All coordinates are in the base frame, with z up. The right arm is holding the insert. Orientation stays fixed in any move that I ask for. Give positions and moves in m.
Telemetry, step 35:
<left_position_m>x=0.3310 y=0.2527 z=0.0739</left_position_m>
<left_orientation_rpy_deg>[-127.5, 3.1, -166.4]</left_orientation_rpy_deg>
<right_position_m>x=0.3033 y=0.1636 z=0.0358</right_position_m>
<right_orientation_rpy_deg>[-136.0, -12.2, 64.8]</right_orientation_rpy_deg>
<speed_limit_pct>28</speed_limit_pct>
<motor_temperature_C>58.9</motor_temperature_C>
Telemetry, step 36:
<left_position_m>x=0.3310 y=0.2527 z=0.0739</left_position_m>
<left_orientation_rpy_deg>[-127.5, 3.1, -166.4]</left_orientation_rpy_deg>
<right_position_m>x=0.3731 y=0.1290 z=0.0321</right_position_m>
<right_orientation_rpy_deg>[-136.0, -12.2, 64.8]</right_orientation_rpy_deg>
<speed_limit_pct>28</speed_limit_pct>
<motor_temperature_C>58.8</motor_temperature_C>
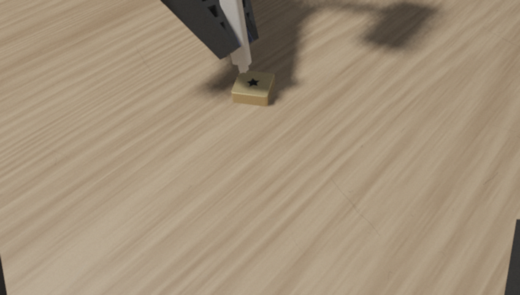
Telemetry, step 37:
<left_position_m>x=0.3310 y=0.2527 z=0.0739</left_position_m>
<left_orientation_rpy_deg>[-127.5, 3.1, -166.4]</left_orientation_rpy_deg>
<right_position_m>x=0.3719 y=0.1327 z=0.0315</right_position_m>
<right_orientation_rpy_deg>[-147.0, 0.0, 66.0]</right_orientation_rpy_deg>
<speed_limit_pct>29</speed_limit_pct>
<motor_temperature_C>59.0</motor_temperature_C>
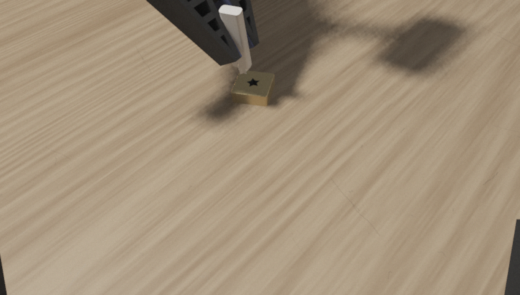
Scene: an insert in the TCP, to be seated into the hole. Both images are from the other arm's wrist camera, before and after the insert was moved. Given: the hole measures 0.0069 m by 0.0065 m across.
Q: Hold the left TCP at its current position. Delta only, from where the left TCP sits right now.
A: x=0.0000 y=0.0000 z=0.0000
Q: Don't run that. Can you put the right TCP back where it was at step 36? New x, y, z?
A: x=0.3731 y=0.1290 z=0.0321
